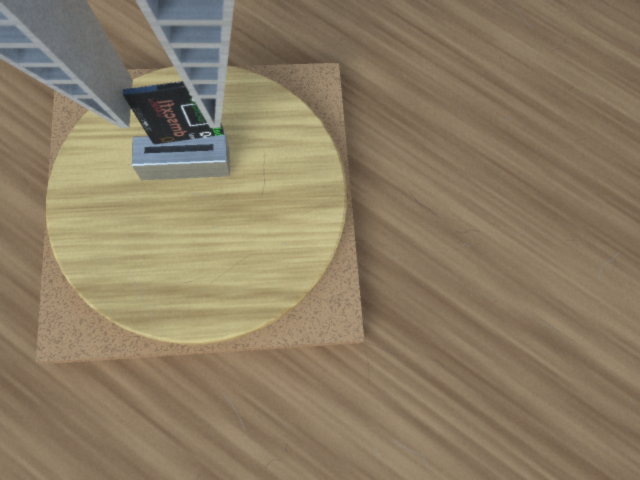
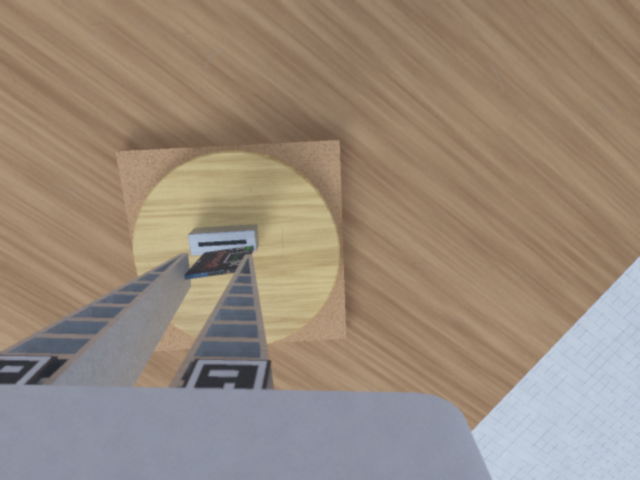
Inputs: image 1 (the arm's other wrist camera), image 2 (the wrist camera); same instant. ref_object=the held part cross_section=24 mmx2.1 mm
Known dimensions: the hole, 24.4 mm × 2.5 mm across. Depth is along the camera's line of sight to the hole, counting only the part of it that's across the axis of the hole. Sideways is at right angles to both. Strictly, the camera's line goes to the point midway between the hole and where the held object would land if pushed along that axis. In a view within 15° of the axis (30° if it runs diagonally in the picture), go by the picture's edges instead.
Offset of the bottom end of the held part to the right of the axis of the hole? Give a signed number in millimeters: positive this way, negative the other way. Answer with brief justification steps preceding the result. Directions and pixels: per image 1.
Leading end at (188, 137), hole at (179, 148)
Gap along the axis ≈ 10.6 mm
Pushed straight in, it lands at (193, 150)
Its miss has a component of 13.0 px to the right
Scale that way ≈ 2.84 px/mm
Offset = 13.0 / 2.84 = 4.6 mm
So: 4.6

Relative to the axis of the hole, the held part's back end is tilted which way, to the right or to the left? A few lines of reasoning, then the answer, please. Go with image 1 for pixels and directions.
Leading end at (188, 137)
30 mm back along its center line: (166, 90)
If it were straight, that would be at (170, 89)
The difference has a component of 3.9 px to the left
At about 3.51 px/mm, that's 3.9 / 3.51 = 1.1 mm
Its back end leans asin(1.1 / 30) = 2° that way, so its leading end points to the right
So: Left

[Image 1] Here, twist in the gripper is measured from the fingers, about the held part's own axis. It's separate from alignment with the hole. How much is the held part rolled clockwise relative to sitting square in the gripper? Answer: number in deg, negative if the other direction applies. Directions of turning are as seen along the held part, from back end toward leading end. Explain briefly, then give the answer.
Across its leading end, its midline runs from (153, 142) to (224, 132)
Square in the fingers, that would run from (153, 137) to (224, 137)
So it's rolled about 9° anticlockwise
So: -9

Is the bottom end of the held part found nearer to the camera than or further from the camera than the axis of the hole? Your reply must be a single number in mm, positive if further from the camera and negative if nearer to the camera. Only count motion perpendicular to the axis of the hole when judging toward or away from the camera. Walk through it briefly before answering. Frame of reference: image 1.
Image 1: leading end at (188, 137), hole at (179, 148)
Image 2: leading end at (229, 250), hole at (222, 243)
Let g be the gap along the axis, d the offset away from image 1's camera, and s the offset to the right in image 1
s ≈ 4.6 mm
In image 1 it looks 2.4 mm out along the axis: 0.46 g + 0.89 d - 0.02 s = 2.4
In image 2 it looks 1.1 mm out along the axis: 0.32 g - 0.51 d - 0.8 s = 1.1
Solving: g = 10.6 mm, d = -2.7 mm
So: -2.7

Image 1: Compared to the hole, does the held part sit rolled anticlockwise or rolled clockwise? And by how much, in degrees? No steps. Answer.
5° anticlockwise
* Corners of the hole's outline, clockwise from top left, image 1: (144, 146), (213, 144), (213, 150), (144, 153)
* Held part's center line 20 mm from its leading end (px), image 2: (220, 264)
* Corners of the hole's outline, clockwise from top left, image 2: (197, 242), (246, 239), (247, 244), (198, 247)
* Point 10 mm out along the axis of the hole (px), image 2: (218, 248)
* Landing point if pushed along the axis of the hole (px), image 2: (233, 244)
